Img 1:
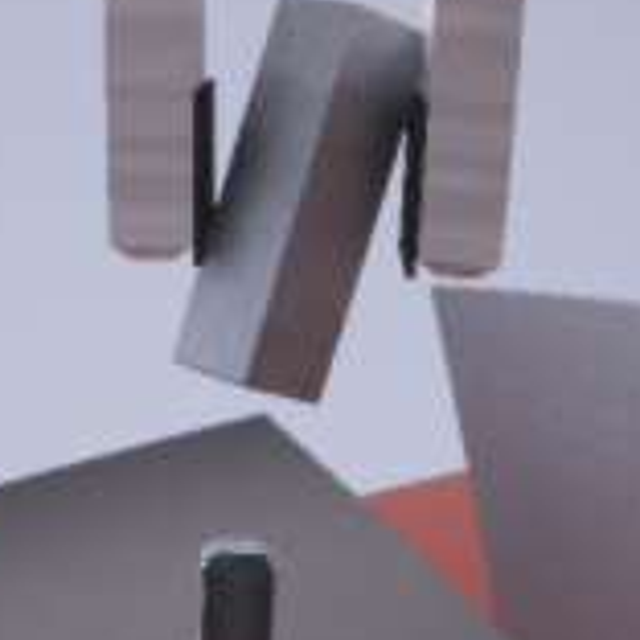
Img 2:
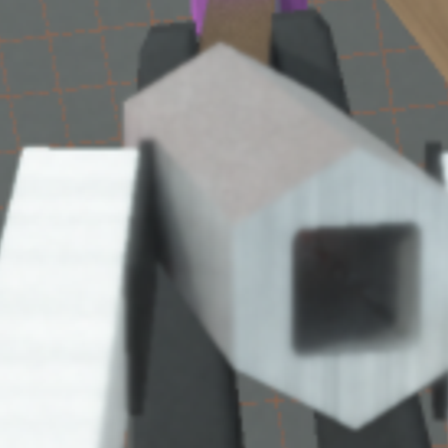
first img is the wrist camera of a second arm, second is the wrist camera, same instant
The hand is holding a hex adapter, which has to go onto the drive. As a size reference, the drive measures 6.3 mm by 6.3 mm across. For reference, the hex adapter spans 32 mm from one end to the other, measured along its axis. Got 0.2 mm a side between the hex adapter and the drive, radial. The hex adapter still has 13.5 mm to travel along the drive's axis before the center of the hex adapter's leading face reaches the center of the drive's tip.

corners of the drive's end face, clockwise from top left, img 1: (207, 536), (268, 539), (271, 556), (207, 553)

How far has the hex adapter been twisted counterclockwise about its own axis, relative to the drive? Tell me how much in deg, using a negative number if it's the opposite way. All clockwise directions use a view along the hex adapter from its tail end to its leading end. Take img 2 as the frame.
-5

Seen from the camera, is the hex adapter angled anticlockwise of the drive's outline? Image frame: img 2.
No
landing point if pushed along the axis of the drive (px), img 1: (240, 532)

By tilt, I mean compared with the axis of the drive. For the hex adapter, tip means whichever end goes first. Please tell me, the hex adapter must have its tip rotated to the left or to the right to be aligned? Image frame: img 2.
To the right.

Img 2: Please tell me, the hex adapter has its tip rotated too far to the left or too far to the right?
Too far to the left.
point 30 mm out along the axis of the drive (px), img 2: (213, 298)
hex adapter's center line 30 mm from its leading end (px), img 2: (345, 278)

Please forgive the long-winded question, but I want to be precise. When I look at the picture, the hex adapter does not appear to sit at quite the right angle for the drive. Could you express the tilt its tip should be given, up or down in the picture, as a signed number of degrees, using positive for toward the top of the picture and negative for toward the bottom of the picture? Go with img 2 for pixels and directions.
+2°

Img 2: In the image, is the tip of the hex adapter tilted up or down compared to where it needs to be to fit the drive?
down
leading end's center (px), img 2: (220, 153)
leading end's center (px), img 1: (247, 379)

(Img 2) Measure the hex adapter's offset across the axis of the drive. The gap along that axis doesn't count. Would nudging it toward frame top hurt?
Yes

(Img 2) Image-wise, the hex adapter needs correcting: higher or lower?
Lower
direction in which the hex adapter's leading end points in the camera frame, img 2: [-0.18, -0.16, 0.97]
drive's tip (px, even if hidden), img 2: (228, 166)
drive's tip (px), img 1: (238, 546)
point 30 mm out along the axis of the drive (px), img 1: (253, 184)
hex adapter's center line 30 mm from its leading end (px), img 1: (349, 45)
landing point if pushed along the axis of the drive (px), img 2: (226, 106)

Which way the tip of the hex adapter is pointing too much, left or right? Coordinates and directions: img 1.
It points too much to the left.

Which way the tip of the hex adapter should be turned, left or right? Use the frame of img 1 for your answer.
It should be turned to the right.
